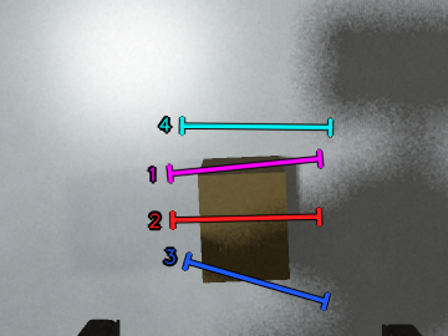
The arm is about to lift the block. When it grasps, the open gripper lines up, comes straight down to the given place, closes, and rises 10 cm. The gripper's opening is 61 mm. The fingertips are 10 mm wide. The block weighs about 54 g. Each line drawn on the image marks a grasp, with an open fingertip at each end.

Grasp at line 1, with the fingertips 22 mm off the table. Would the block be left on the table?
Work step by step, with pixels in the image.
Open fingertips: (170, 173) and (320, 158)
Way in: clear.
The fingers overlap it by 23 mm from their tips.
Width at the pads: 32 mm
Once gripped, the pads press on it head-on.
Weight: about 54 g
Center of mass: (243, 214), 19 mm horizontally from the middle of where it's gripped
The pads can hold that.
Answer: No
